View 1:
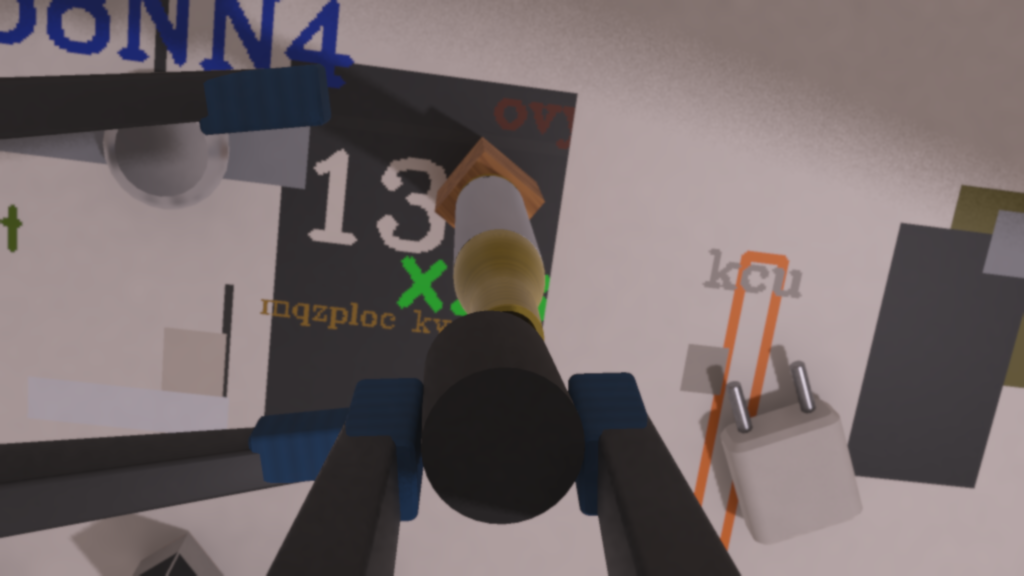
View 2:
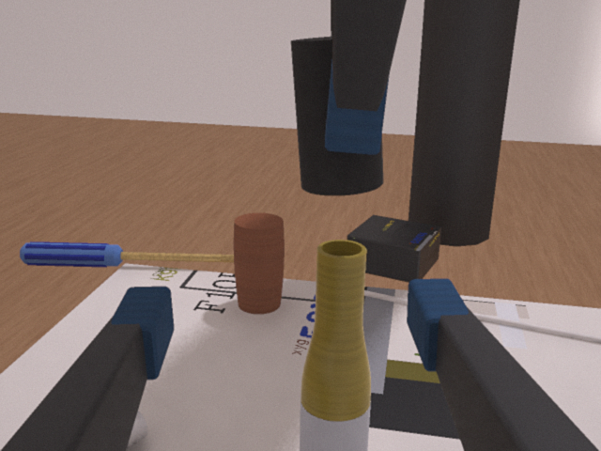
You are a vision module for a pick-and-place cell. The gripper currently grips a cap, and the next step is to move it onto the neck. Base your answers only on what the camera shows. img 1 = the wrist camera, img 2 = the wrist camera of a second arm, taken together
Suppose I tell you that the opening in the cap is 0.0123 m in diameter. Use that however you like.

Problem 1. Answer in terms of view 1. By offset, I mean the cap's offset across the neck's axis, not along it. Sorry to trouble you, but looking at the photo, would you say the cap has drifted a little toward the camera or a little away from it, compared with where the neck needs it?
toward
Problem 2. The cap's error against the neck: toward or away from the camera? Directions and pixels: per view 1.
Toward
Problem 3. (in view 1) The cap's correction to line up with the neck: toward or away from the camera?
Away
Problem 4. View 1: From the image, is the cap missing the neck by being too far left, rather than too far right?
Yes
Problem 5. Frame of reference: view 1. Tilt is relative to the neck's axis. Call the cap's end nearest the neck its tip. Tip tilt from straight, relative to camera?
5° away from the camera.
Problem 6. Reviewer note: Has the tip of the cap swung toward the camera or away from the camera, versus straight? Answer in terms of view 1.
The tip has swung 5° away from the camera.
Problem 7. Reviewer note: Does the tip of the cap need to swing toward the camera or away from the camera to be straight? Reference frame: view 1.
The tip needs to swing 5° toward the camera.
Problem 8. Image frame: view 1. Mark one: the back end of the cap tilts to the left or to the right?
right
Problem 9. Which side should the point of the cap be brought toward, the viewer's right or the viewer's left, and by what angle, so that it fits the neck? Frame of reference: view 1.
The viewer's right, 2°
